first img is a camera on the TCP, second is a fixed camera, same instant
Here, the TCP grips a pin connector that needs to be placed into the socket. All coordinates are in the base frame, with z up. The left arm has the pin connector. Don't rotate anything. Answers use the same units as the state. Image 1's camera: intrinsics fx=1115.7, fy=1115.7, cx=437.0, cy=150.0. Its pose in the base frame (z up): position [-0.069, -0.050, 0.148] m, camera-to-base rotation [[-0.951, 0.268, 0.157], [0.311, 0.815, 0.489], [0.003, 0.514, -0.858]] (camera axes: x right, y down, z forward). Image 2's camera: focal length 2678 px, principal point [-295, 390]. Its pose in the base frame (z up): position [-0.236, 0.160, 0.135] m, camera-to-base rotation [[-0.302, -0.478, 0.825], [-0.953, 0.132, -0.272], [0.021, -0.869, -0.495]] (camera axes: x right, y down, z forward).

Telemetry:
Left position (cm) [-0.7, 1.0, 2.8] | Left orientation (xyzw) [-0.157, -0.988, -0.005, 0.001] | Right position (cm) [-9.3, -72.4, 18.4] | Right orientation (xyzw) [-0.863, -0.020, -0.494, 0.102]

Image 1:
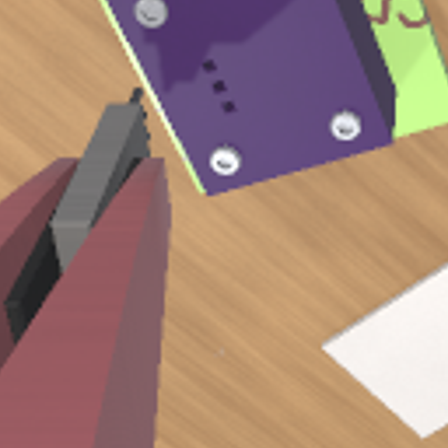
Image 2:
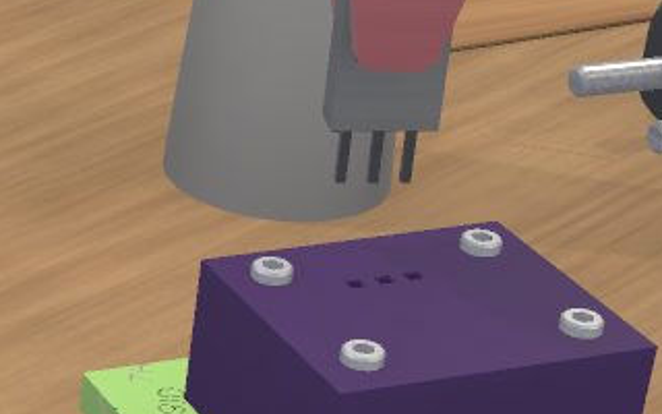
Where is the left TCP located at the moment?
[-0.7, 1.0, 2.8]
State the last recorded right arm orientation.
[-0.863, -0.020, -0.494, 0.102]
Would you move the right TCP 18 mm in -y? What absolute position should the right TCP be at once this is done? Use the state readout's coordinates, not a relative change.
[-9.3, -74.2, 18.4]
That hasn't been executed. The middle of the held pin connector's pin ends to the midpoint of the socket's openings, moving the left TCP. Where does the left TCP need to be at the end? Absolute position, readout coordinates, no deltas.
[-1.6, 1.3, 2.1]
